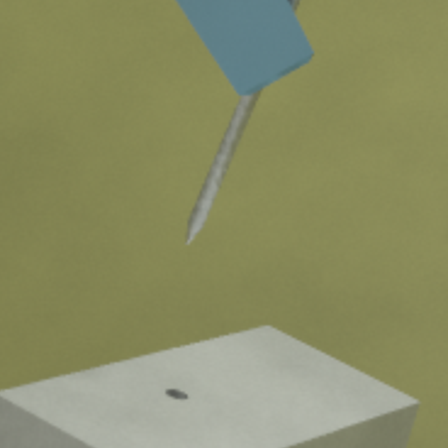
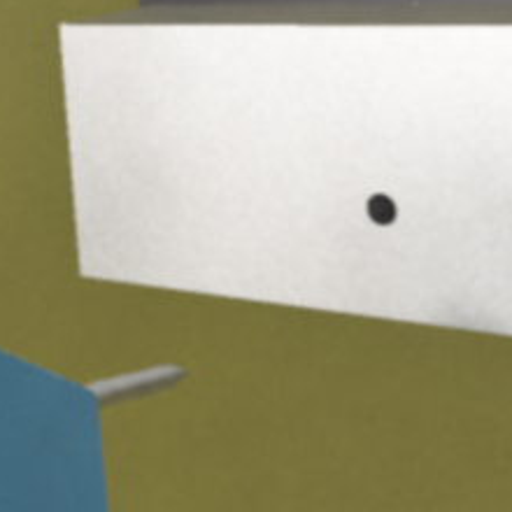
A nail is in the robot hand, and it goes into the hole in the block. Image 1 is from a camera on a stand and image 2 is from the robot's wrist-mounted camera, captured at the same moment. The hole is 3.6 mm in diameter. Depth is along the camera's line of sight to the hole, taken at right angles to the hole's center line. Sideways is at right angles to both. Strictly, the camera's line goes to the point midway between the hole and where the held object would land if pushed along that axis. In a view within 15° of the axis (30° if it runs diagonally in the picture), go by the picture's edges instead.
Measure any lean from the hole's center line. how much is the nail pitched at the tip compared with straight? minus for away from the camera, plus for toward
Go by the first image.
-5.1°
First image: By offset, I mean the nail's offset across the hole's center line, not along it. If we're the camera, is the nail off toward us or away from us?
away from us
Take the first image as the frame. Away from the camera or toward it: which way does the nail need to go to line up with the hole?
toward
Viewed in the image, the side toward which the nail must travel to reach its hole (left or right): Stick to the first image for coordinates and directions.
Right
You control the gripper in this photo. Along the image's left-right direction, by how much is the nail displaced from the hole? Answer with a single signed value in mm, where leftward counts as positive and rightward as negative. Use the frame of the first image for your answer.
+4 mm
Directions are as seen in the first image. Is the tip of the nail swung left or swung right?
It's swung left.
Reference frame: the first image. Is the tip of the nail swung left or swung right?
It's swung left.
